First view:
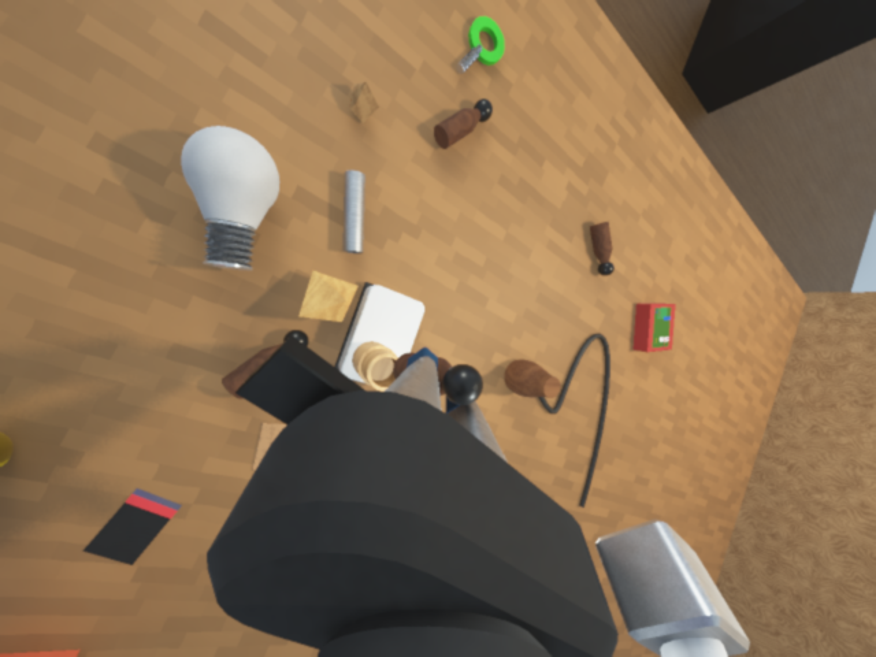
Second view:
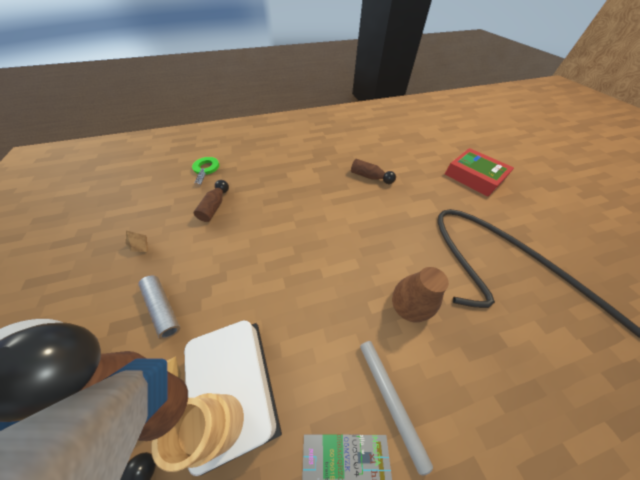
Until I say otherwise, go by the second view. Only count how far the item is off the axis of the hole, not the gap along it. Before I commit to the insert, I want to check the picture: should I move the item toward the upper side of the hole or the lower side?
Move it toward the lower side in the picture.
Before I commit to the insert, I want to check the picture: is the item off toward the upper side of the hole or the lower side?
It's off toward the upper side in the picture.
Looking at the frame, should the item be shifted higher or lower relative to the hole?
Lower
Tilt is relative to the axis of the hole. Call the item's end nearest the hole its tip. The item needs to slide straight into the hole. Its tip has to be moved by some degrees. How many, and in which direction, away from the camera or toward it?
4 degrees, toward the camera.
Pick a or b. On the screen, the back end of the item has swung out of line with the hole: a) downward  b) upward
b
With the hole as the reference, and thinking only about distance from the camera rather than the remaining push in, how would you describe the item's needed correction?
Further from the camera
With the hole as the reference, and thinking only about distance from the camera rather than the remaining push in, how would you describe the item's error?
Closer to the camera than the target
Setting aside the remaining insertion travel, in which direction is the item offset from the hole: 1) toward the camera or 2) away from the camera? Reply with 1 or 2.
1
